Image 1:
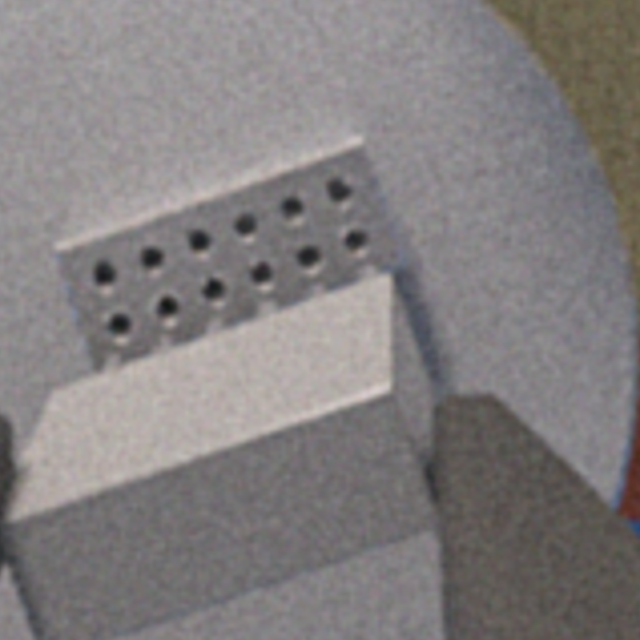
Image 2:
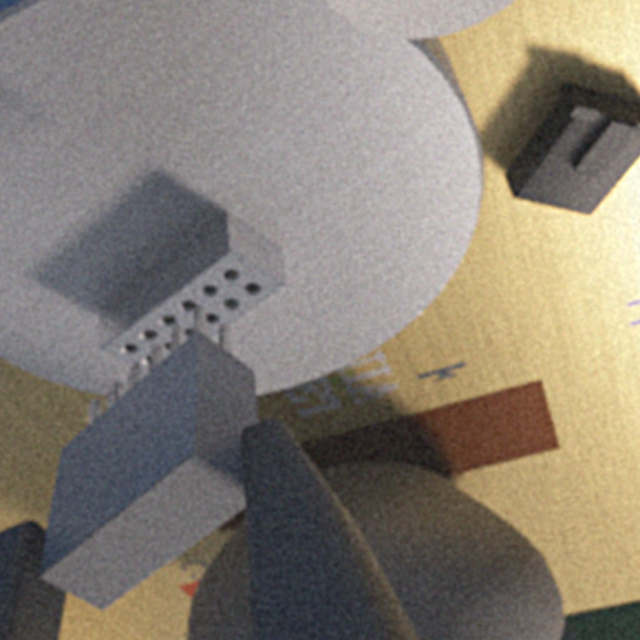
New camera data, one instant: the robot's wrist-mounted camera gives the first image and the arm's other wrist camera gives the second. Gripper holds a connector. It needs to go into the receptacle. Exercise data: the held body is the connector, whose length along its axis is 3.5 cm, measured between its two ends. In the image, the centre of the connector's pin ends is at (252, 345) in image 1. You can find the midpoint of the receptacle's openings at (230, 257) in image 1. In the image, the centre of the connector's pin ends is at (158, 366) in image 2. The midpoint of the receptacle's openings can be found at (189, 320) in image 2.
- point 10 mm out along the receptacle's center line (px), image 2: (191, 366)
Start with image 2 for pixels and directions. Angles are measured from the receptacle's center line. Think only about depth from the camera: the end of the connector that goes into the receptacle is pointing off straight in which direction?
Away from the camera
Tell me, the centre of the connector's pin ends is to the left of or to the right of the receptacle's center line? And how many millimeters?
5 mm left
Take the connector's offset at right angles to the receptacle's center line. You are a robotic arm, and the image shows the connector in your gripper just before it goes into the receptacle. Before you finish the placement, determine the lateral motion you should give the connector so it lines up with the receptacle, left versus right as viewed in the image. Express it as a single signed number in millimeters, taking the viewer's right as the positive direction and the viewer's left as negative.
+5 mm
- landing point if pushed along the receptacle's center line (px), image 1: (254, 324)
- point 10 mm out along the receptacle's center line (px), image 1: (227, 268)
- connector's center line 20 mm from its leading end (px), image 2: (151, 456)
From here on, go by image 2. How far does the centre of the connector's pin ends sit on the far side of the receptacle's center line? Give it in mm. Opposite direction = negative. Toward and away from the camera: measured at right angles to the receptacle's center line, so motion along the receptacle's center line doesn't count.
-5
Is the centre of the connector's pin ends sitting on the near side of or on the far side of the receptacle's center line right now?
near side
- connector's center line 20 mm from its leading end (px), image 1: (233, 439)
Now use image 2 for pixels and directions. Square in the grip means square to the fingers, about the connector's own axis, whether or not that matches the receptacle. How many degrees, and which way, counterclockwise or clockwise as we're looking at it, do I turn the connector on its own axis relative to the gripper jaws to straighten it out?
17.5 degrees clockwise
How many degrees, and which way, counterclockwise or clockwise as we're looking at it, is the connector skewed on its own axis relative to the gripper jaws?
17.5 degrees counterclockwise
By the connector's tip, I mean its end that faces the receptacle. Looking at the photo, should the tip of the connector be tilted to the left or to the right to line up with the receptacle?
To the left.
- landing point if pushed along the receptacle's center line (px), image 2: (158, 303)
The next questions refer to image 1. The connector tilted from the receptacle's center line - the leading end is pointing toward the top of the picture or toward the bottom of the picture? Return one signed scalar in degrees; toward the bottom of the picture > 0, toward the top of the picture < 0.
-12.8
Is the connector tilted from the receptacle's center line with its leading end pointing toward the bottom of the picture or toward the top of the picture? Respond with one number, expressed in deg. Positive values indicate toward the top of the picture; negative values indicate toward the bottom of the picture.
12.8
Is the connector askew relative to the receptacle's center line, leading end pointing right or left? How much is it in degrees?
3.5° right
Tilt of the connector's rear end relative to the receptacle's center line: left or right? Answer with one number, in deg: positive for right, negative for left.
-3.5
